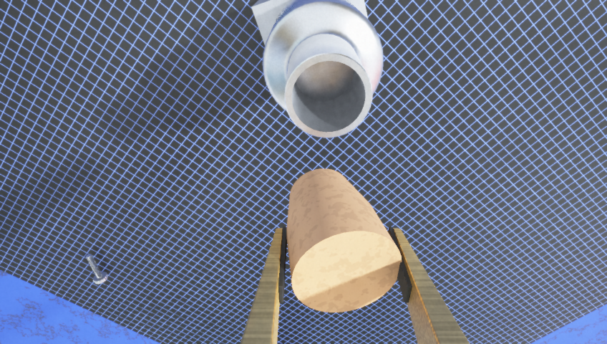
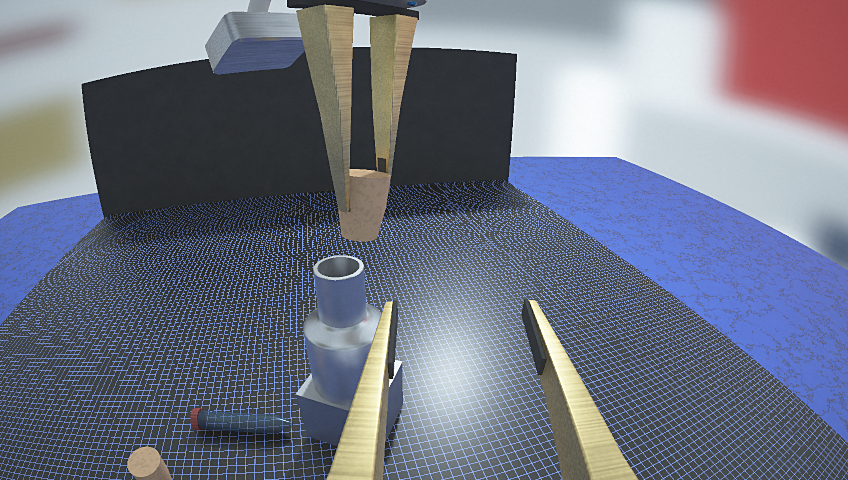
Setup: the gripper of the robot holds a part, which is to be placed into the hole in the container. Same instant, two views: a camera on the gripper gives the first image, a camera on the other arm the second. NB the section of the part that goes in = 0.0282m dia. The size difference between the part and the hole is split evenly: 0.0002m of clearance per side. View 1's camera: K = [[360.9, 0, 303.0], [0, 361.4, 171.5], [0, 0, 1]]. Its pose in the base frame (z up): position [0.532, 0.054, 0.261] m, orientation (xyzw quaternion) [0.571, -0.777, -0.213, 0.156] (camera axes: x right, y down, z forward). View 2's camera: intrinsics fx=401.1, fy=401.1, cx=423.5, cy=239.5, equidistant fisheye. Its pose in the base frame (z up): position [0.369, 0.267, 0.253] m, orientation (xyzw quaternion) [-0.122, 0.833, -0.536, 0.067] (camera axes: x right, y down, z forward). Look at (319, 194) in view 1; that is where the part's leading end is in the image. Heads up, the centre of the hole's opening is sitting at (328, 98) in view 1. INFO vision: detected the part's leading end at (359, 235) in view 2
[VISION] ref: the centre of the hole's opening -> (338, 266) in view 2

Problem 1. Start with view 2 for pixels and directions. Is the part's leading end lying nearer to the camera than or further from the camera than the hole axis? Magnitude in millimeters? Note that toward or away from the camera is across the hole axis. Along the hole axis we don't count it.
Nearer, 20.1 mm

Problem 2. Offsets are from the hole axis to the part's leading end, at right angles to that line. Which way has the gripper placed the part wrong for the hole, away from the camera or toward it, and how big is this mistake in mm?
Toward the camera, 20.1 mm.

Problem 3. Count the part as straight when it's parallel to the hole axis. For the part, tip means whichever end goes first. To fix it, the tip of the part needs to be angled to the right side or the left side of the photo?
It needs to be angled to the right side.

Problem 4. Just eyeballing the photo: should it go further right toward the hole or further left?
It should go further left.

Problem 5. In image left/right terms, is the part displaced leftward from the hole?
No

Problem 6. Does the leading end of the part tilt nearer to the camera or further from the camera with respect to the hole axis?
Nearer

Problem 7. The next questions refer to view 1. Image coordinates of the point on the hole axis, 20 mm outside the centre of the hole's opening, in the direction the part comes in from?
(332, 117)

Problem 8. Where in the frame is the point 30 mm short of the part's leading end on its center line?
(340, 255)

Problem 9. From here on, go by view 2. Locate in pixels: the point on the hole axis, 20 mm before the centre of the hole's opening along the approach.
(336, 239)

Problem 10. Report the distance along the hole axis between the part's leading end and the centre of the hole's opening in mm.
30.5 mm

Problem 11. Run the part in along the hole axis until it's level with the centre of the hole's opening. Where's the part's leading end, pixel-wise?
(362, 280)

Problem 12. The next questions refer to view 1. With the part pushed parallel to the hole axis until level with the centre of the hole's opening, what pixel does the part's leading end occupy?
(317, 154)

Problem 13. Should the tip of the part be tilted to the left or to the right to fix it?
The tip should be tilted to the right.

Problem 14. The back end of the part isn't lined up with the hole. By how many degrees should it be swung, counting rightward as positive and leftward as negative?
-9°
